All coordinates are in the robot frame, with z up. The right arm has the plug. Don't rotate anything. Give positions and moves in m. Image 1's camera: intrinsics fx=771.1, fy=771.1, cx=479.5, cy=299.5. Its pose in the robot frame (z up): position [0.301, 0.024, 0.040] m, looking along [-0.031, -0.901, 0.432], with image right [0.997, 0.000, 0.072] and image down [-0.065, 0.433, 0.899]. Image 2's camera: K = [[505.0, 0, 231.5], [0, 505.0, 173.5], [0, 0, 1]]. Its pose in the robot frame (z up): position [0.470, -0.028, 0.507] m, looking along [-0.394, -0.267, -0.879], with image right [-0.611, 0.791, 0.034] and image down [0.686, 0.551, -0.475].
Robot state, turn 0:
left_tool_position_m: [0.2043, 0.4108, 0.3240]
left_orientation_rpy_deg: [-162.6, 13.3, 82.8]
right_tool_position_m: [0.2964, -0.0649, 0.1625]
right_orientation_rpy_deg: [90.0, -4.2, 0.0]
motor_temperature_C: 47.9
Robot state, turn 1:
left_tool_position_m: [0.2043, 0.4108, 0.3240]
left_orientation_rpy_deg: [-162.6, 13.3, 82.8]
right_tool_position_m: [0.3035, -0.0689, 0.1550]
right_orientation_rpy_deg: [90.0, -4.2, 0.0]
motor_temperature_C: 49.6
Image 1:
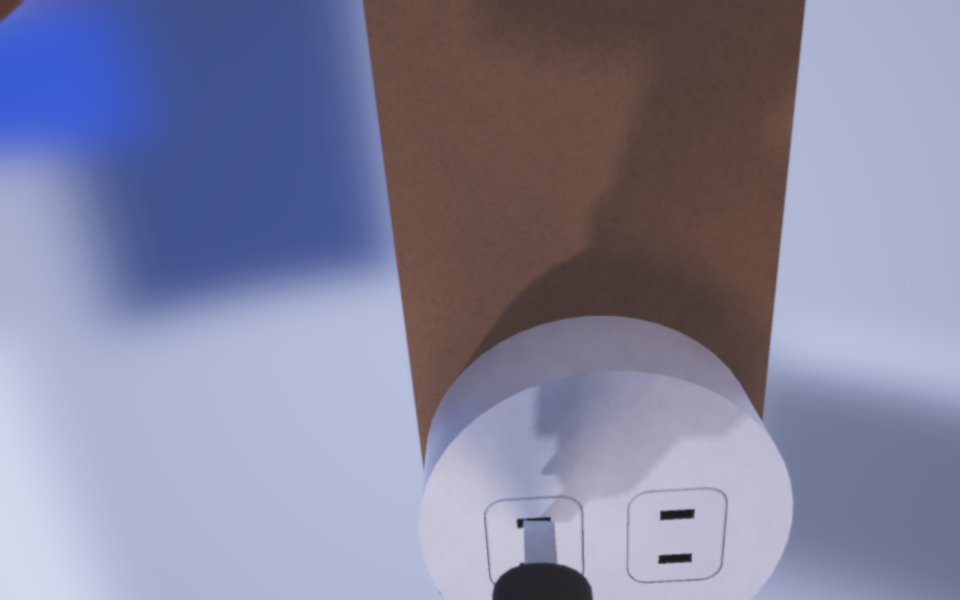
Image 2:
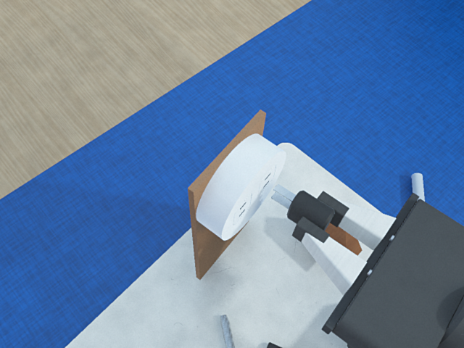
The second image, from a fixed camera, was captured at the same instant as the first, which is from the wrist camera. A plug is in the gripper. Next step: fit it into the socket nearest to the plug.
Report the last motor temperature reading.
49.6 C
